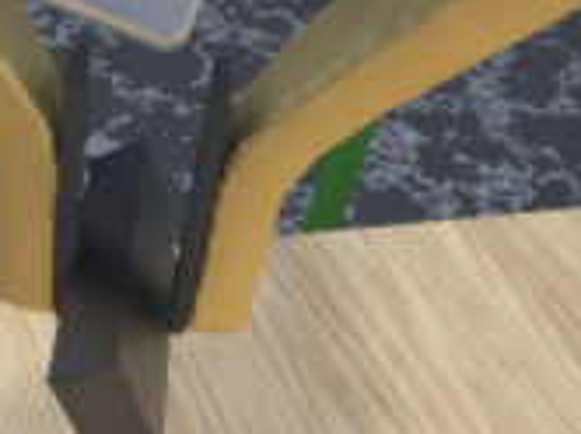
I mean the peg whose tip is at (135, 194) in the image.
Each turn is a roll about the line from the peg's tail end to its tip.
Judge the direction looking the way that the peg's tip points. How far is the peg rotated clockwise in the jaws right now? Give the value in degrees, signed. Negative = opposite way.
-27
